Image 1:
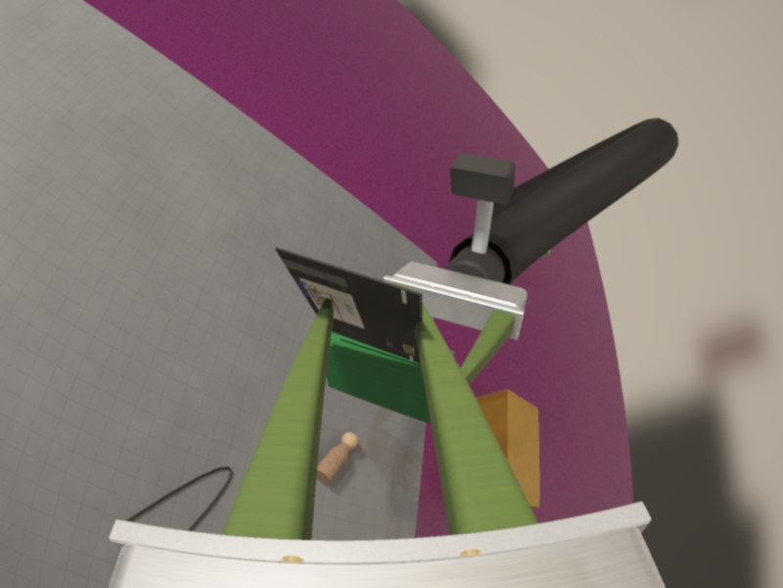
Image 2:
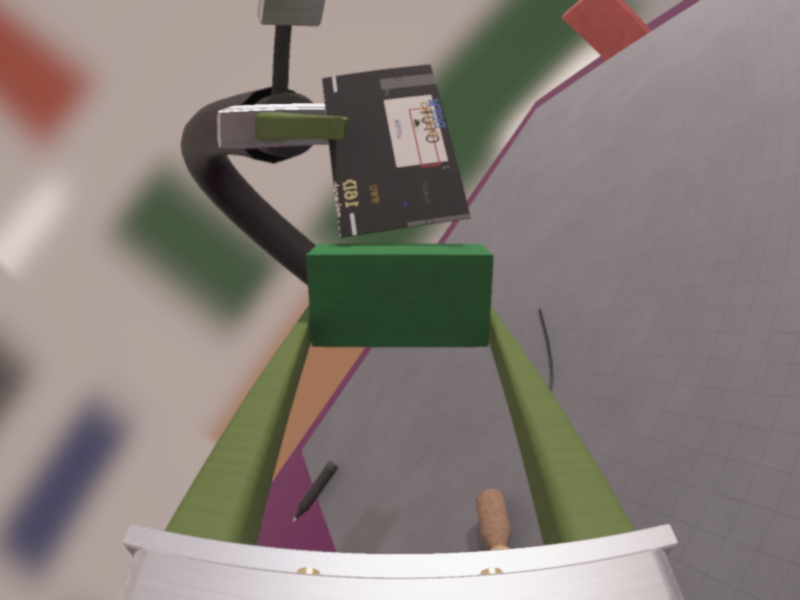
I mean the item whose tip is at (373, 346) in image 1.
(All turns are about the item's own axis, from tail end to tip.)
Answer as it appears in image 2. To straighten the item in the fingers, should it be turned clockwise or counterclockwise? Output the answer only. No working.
clockwise

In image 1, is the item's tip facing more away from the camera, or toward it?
away

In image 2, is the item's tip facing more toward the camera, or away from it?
toward
